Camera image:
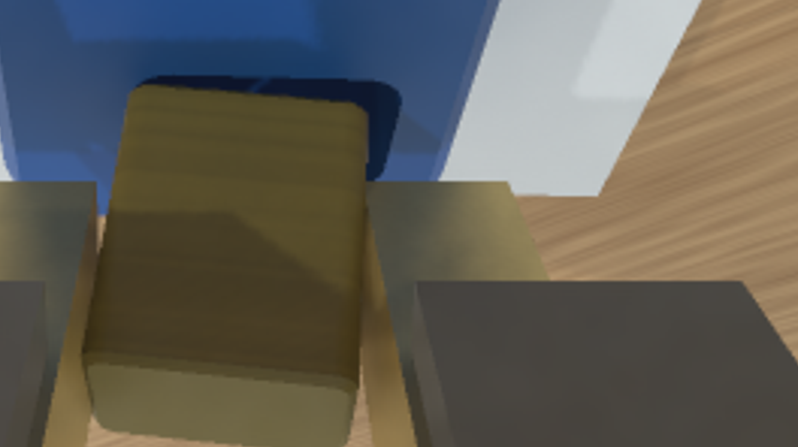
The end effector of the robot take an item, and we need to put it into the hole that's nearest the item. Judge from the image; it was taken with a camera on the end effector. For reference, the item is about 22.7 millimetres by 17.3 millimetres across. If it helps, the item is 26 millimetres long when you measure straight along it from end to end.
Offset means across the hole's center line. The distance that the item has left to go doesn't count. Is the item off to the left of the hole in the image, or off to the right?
It's off to the left.
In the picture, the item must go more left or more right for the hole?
More right
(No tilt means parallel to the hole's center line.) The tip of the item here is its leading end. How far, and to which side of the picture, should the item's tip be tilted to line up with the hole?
6° to the left
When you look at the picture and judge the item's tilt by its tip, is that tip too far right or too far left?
The tip is too far right.
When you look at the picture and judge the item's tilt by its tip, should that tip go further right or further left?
The tip should go further left.
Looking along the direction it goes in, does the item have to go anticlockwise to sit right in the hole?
No
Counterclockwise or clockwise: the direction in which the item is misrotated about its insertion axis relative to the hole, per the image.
counterclockwise
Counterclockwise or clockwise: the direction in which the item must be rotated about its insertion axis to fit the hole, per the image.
clockwise
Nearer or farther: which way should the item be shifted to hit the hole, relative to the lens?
Farther
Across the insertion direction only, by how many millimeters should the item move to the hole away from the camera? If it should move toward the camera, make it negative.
+1.8 mm
